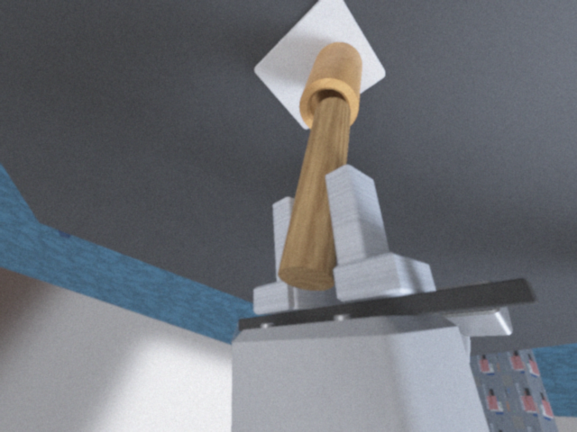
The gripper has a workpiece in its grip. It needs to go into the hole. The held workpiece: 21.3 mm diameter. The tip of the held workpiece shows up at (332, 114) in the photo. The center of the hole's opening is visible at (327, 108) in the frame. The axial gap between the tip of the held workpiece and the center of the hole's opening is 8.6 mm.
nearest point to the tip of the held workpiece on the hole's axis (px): (326, 116)
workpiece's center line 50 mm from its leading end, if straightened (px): (321, 168)
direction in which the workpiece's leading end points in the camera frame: [0.19, -0.80, 0.57]
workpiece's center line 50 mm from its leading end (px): (322, 173)

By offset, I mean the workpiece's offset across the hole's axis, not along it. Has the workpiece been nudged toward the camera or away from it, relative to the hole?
Toward it

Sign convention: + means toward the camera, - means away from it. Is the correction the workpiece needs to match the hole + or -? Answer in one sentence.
The correction is -.

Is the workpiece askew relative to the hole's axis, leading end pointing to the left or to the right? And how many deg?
left, 2°

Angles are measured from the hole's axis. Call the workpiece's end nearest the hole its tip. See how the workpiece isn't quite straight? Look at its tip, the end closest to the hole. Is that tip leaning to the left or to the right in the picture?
Left

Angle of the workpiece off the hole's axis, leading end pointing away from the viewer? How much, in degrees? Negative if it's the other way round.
-4

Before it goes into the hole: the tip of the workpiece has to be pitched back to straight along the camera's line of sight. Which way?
Away from the lens
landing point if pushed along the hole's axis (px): (334, 107)
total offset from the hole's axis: 4.0 mm
